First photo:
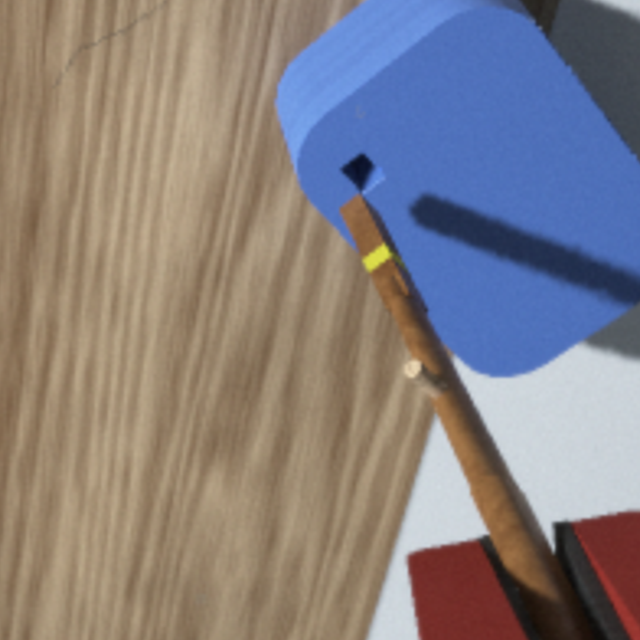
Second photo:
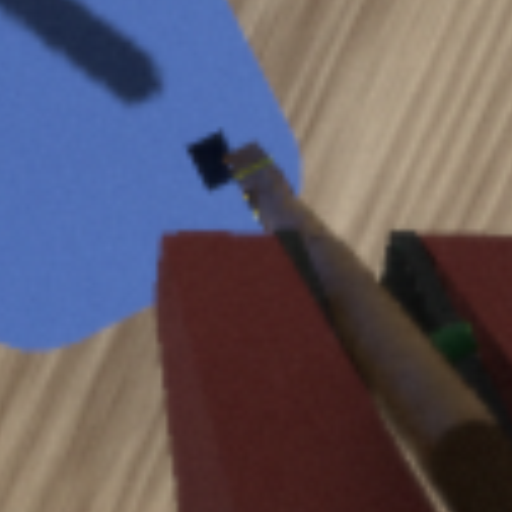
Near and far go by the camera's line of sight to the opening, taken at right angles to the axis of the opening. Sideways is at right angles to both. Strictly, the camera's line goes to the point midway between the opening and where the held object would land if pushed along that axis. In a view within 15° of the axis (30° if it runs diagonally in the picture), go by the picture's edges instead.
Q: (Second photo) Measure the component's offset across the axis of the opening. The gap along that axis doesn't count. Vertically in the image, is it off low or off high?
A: High
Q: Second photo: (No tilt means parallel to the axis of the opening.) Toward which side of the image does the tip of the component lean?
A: Right
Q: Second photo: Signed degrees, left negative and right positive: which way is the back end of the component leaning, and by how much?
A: -6°
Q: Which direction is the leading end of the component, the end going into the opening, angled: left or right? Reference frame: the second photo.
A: right
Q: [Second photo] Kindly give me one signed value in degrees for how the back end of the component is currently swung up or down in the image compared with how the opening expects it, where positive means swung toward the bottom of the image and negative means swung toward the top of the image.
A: -10°
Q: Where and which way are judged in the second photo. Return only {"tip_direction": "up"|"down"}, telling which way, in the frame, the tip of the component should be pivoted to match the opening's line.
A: {"tip_direction": "up"}
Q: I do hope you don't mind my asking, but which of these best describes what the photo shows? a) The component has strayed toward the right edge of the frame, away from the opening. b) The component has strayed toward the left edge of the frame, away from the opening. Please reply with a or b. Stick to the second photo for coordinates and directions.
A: a
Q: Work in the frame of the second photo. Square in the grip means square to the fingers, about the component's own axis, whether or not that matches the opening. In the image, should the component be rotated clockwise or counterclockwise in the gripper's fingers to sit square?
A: clockwise
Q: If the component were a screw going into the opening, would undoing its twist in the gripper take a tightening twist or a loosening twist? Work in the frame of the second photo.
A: It would take a tightening twist of 29 degrees.
